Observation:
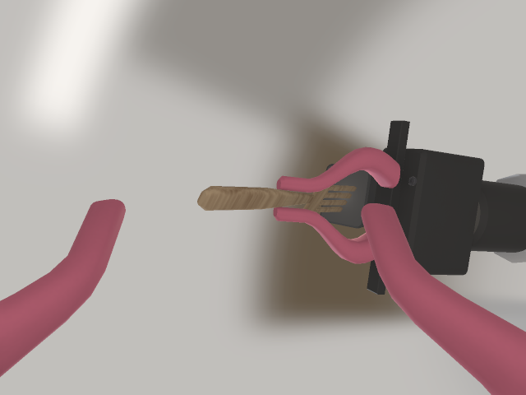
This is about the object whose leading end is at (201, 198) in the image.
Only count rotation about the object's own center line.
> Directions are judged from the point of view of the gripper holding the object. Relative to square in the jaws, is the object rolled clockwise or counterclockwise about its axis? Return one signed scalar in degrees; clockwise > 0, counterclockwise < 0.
-30
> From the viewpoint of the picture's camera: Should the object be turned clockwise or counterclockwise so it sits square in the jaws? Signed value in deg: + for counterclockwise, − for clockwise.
30
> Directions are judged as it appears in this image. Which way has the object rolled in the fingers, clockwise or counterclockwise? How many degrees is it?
Clockwise, 30 degrees
